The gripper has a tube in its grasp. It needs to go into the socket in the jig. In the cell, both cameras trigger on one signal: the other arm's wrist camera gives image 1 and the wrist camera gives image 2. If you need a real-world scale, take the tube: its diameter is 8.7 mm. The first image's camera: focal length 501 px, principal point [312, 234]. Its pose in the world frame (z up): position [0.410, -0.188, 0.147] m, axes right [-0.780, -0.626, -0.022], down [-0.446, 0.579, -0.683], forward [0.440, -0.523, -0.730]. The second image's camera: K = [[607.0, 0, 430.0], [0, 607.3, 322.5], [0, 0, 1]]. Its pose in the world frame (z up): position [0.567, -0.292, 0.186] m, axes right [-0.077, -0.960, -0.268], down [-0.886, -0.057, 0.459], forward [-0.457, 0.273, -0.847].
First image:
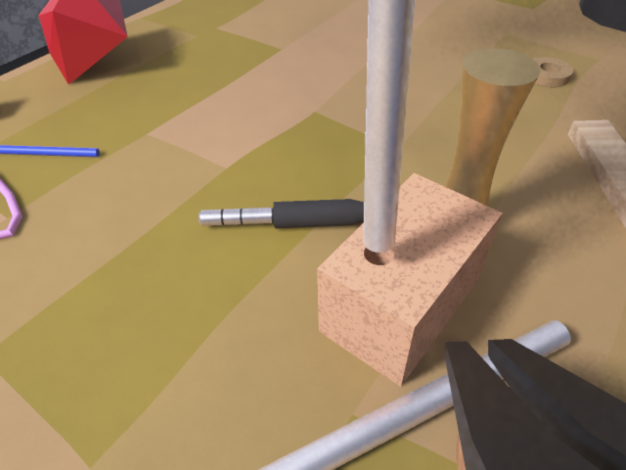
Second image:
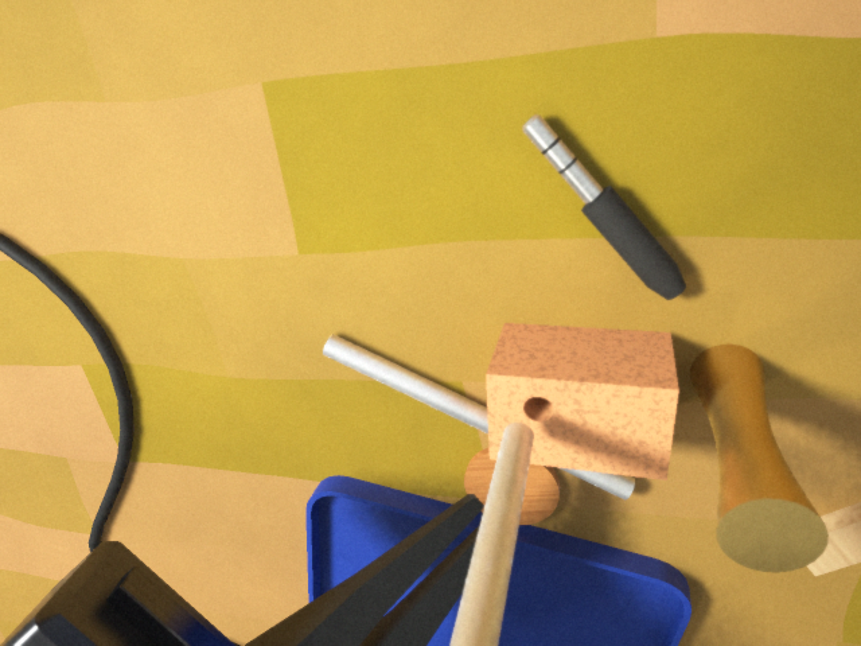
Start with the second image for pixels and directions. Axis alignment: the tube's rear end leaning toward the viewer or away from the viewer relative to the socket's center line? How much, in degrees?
Toward, 4 degrees
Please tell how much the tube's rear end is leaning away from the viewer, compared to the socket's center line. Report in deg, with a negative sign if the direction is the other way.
-4
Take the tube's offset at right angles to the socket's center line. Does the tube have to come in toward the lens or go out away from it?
in
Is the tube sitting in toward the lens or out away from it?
out
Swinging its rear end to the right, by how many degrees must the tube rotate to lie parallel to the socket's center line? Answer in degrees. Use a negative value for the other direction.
-1
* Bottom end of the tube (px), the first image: [379, 241]
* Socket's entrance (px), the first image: [379, 253]
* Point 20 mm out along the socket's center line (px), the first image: [384, 204]
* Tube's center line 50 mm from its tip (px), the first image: [388, 68]
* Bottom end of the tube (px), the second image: [518, 435]
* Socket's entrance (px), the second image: [538, 409]
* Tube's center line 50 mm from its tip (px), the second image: [491, 565]
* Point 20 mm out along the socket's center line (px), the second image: [529, 451]
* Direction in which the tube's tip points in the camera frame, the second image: [0.25, -0.41, 0.88]
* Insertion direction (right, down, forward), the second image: [0.27, -0.46, 0.85]
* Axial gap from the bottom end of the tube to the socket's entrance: 11 mm
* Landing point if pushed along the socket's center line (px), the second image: [523, 413]
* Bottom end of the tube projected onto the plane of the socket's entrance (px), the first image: [376, 266]
